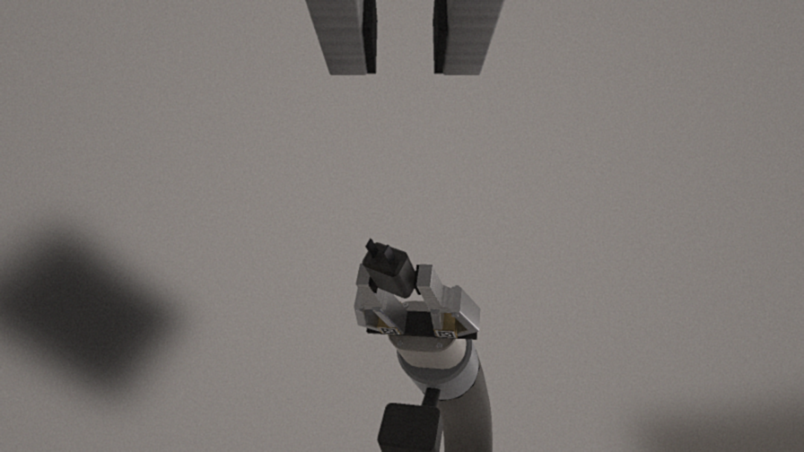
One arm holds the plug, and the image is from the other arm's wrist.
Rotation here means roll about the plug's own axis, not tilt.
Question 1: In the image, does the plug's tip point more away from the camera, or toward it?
toward
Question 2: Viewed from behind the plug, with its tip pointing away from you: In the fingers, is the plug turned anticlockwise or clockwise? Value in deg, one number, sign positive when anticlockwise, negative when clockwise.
19.8
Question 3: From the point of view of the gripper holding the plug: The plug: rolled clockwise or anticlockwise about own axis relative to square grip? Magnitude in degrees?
anticlockwise, 19.8°
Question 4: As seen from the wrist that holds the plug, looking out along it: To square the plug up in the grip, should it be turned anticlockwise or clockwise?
clockwise
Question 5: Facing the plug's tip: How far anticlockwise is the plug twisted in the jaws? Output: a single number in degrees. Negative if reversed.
-19.8
